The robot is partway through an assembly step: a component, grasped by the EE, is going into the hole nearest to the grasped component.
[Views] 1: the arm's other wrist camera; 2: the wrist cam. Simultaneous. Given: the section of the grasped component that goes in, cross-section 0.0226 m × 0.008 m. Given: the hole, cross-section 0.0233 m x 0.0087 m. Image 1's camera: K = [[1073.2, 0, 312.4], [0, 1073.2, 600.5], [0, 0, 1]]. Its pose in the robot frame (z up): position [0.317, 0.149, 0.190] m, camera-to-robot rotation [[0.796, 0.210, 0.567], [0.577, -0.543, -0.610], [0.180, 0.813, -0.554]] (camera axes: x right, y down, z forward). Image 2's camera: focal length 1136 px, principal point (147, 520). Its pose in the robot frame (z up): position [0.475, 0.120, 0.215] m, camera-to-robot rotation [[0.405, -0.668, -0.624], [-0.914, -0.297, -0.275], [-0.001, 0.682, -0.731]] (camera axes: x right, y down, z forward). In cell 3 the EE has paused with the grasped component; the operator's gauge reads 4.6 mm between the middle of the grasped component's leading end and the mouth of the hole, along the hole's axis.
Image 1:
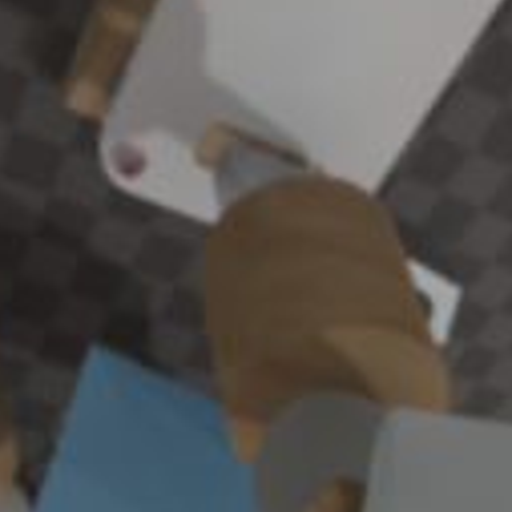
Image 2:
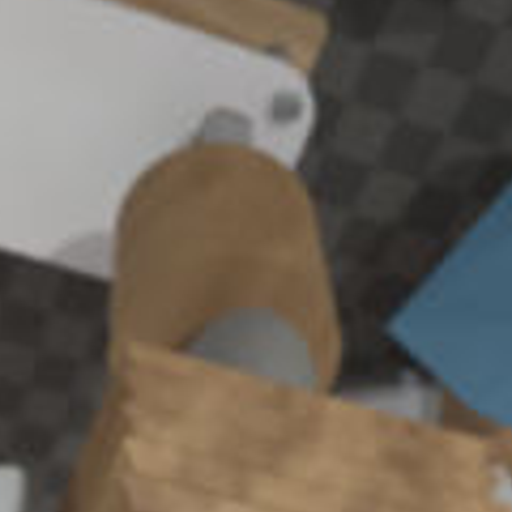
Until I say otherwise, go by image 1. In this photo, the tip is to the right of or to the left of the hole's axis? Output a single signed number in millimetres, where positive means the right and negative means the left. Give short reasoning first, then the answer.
Tip at (277, 181), hole at (260, 165)
Gap along the axis ≈ 4.6 mm
Pushed straight in, it lands at (272, 165)
Its miss has a component of 12.2 px to the right
Scale that way ≈ 5.95 px/mm
Offset = 12.2 / 5.95 = 2.1 mm
Answer: +2.1
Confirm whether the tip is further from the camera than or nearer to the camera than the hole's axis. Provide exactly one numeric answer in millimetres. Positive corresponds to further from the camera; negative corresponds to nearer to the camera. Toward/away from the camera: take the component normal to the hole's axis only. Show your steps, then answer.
Image 1: tip at (277, 181), hole at (260, 165)
Image 2: tip at (209, 173), hole at (209, 173)
Let g be the gap along the axis, d the offset away from image 1's camera, and s the offset to the right in image 1
s ≈ 2.1 mm
In image 1 it looks 3.1 mm out along the axis: 0.56 g + 0.83 d - 0.01 s = 3.1
In image 2 it looks 0.0 mm across the axis (right is positive): 0.96 d - 0.29 s = 0.0
Solving: g = 4.6 mm, d = 0.6 mm
Answer: +0.6
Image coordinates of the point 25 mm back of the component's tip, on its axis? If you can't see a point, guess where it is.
(303, 278)
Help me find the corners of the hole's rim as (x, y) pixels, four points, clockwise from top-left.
(209, 116), (331, 169), (306, 209), (186, 161)
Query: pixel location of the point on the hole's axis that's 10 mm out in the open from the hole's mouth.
(269, 201)
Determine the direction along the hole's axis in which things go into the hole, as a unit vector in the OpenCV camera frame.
[-0.18, -0.81, 0.55]
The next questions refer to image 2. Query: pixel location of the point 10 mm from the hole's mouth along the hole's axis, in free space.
(211, 200)
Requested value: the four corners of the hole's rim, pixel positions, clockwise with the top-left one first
(209, 103), (257, 119), (208, 237), (163, 223)
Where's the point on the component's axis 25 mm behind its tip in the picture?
(215, 248)
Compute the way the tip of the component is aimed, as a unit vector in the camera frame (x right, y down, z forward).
[0.00, -0.68, 0.73]
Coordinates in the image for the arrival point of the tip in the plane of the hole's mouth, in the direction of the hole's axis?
(208, 161)
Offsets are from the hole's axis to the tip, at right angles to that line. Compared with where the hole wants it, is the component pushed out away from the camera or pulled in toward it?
Pulled in
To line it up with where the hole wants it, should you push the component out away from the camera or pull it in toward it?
Push out
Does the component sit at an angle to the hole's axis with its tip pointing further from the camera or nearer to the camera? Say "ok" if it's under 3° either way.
ok
